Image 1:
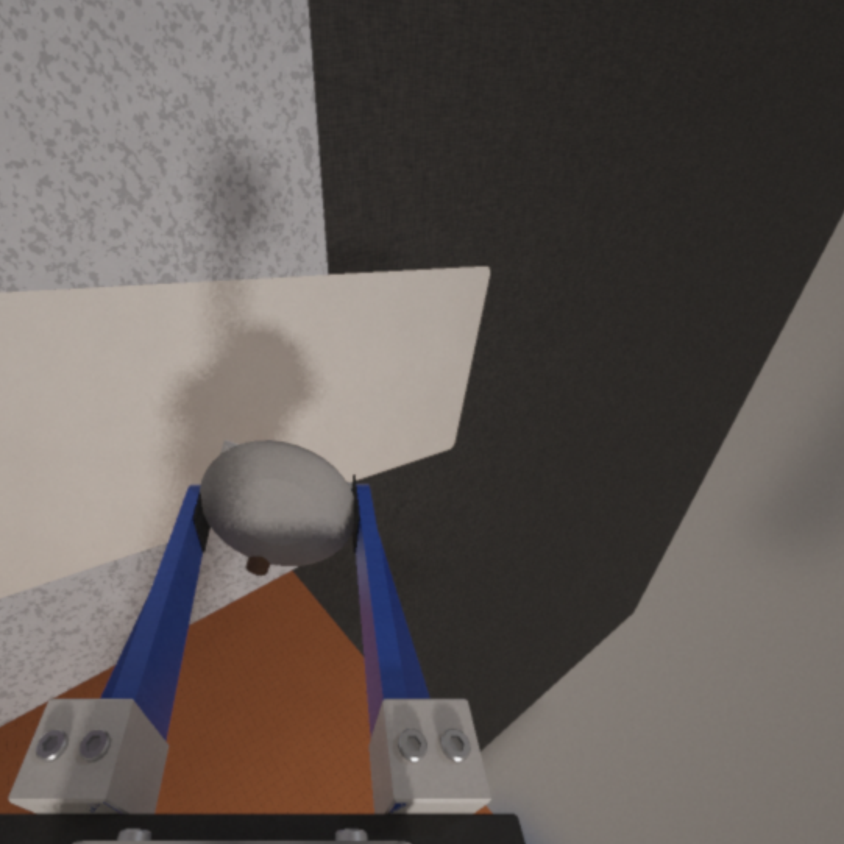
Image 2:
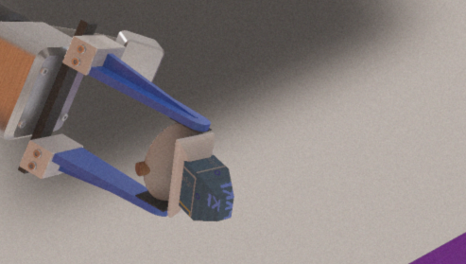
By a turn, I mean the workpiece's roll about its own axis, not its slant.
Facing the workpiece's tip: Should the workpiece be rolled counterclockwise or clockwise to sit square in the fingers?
Clockwise
